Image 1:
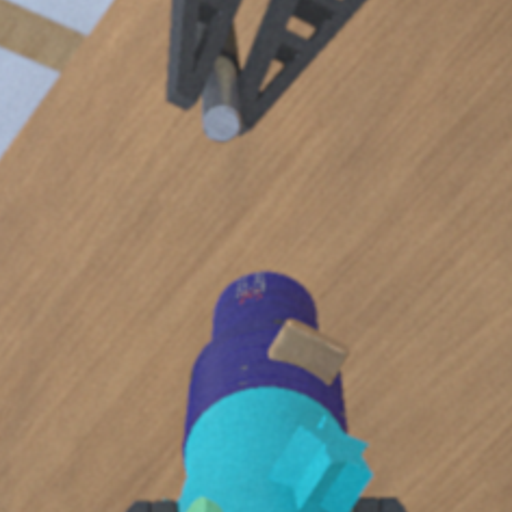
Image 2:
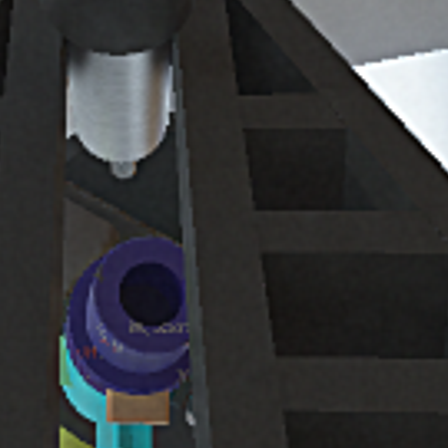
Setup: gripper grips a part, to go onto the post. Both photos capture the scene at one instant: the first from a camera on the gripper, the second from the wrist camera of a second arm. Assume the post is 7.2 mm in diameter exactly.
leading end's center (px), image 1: [265, 317]
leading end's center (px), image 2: [151, 294]
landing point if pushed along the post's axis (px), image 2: [161, 138]
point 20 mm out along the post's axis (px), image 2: [121, 179]
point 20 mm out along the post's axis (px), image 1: [225, 168]
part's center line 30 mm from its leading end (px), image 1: [266, 452]
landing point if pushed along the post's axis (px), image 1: [241, 125]
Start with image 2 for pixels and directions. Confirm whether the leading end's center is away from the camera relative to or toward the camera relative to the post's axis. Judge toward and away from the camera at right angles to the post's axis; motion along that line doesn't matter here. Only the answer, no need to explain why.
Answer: toward
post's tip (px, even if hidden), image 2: [120, 118]
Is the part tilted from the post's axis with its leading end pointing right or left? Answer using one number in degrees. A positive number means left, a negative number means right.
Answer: -4
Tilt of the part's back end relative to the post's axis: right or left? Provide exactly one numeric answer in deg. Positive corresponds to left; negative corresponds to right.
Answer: 4
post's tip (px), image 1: [222, 125]
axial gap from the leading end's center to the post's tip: 69.1 mm
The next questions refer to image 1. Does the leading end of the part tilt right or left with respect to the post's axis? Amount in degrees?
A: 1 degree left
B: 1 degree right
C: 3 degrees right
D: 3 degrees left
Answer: C
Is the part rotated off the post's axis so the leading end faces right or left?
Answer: right
